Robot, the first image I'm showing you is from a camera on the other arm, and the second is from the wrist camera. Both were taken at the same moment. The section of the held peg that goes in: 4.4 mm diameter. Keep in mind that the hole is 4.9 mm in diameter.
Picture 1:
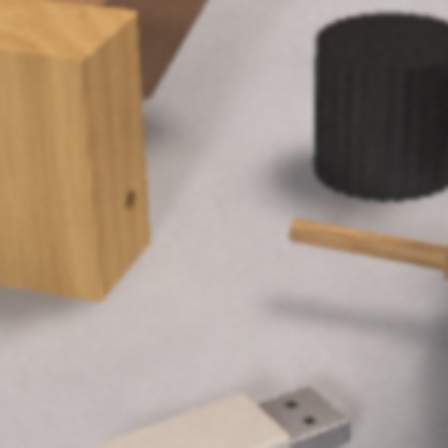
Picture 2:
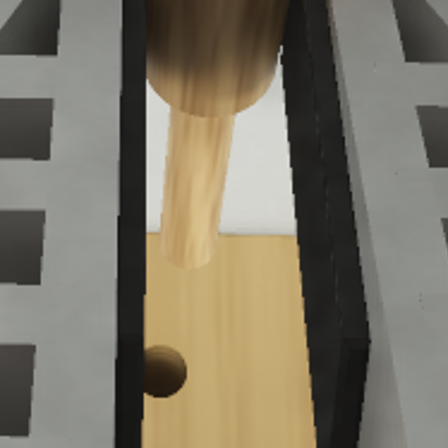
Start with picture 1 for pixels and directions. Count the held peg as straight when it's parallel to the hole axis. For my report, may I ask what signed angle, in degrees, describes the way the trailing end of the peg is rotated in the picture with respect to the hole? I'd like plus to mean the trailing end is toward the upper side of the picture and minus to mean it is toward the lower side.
-2°

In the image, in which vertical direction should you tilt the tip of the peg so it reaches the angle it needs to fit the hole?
Down

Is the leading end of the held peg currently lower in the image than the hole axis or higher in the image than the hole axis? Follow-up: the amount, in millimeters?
lower, 1 mm

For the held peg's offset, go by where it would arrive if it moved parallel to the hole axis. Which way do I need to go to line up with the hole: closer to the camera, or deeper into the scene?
Deeper into the scene.
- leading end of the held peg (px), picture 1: (292, 229)
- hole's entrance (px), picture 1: (130, 201)
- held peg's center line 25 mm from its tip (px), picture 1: (425, 254)
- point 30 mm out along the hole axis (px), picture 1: (281, 224)
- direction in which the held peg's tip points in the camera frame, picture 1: [-0.94, -0.22, 0.26]
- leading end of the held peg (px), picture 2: (187, 241)
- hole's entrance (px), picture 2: (160, 371)
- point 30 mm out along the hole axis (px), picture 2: (171, 253)
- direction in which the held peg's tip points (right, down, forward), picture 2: [-0.01, 0.58, 0.82]
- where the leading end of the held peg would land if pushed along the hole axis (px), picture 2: (173, 371)
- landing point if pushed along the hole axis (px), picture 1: (128, 204)
